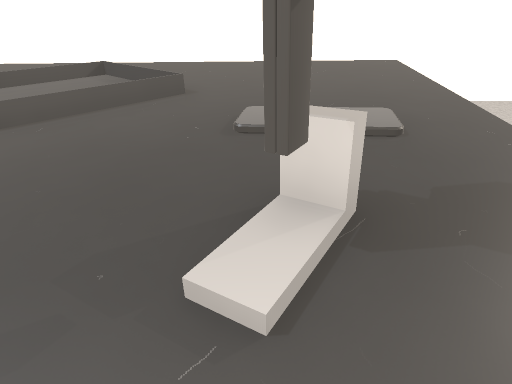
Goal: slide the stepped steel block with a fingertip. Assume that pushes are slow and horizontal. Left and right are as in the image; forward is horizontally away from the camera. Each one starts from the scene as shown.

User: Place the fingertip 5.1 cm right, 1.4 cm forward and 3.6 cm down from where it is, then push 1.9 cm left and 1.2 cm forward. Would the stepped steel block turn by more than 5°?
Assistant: Yes

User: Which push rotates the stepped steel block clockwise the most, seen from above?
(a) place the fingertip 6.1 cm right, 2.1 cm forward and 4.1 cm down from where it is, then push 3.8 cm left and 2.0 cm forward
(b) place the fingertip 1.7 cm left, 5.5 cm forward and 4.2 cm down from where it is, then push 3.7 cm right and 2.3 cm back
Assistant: (b)

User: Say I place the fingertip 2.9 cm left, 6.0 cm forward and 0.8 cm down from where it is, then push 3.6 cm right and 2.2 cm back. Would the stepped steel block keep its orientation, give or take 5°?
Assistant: No.

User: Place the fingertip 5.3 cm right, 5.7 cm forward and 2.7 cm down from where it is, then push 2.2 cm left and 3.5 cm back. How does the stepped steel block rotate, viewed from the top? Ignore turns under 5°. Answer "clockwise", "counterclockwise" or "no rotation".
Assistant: clockwise

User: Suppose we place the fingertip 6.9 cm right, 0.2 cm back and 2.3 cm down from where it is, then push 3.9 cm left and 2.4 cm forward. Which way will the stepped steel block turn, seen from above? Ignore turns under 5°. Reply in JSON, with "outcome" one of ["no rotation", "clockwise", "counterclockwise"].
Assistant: {"outcome": "counterclockwise"}

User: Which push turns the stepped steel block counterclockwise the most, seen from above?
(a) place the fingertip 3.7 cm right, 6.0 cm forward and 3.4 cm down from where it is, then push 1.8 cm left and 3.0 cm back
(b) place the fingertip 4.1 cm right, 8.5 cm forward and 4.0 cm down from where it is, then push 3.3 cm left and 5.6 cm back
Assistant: (b)

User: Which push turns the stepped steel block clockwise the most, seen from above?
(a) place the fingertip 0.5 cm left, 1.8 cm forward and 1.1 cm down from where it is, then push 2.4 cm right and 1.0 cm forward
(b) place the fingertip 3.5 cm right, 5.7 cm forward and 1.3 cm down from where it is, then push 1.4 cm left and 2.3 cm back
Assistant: (a)

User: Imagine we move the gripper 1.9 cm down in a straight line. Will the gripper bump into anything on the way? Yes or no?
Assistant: No
